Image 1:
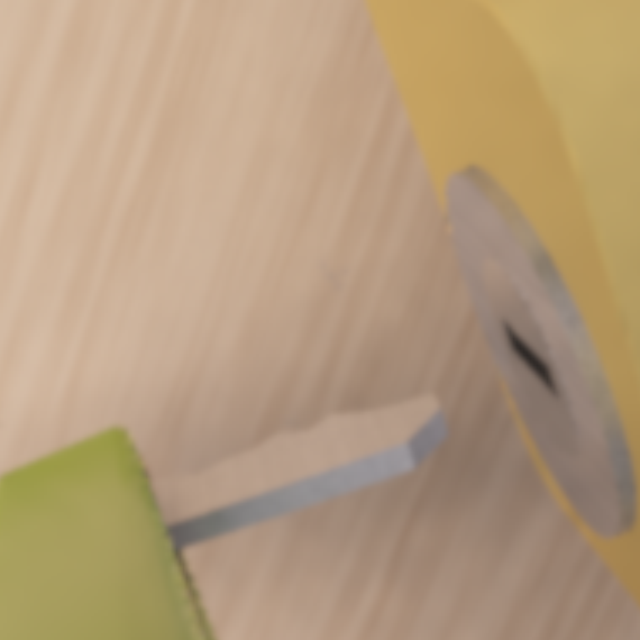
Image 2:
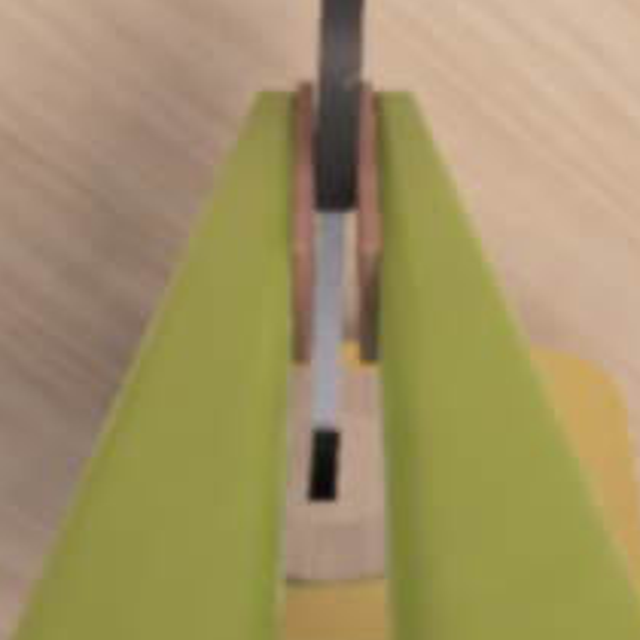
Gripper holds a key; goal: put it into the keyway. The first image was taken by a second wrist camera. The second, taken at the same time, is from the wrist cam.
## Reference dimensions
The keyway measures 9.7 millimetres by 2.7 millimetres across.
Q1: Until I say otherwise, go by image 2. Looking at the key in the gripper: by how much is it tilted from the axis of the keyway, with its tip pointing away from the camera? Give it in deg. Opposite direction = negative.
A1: -6

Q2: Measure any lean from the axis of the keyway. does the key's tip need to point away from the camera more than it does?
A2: yes

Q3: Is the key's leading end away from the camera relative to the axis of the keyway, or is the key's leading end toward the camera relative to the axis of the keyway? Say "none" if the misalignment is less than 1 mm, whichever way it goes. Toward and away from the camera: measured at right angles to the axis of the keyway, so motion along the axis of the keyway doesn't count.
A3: toward

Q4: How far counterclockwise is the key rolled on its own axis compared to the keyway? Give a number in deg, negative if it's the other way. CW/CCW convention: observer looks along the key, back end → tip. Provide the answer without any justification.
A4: 2

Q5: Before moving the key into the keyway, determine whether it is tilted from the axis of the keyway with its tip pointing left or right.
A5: left

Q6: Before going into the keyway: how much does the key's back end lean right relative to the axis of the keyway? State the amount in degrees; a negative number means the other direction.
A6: 2
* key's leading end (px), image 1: [440, 413]
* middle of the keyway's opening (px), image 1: [530, 357]
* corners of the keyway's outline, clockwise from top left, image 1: [501, 317], [549, 365], [560, 400], [512, 349]
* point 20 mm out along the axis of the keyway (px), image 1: [268, 474]
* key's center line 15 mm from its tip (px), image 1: [233, 486]
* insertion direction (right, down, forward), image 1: [0.91, -0.40, -0.14]
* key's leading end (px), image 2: [323, 418]
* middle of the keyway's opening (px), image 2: [324, 465]
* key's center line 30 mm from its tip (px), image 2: [336, 97]
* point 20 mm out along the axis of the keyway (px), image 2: [323, 288]
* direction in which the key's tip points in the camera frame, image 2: [-0.04, 0.92, 0.40]
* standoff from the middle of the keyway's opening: 8 mm
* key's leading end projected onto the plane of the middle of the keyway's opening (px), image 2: [324, 482]
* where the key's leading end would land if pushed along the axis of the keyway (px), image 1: [540, 367]
